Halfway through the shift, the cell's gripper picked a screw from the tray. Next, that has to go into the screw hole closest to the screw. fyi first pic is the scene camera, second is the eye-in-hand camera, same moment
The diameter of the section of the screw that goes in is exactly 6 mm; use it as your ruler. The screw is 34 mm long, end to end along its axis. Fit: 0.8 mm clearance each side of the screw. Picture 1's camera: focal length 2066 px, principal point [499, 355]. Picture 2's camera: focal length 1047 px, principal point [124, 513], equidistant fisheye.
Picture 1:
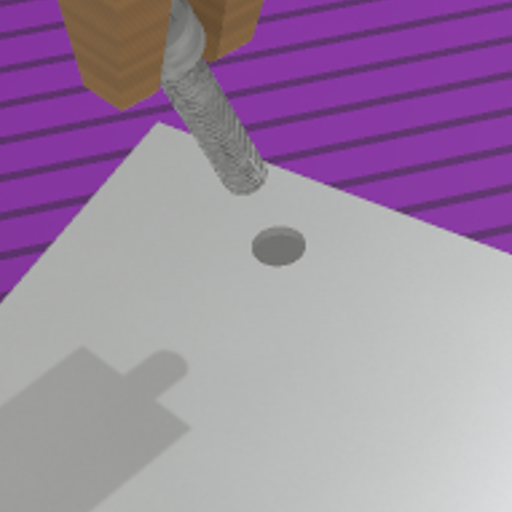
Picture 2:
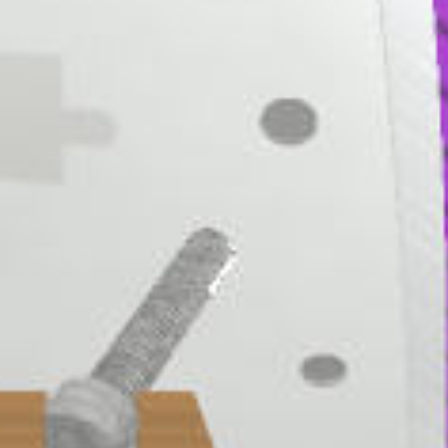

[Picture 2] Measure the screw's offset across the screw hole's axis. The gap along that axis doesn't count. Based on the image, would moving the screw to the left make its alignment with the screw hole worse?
Yes

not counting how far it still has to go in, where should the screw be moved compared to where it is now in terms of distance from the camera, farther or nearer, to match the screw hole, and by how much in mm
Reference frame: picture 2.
nearer, 4.1 mm

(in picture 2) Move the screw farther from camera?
No

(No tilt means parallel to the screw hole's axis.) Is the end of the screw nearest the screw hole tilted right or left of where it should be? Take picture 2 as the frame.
right
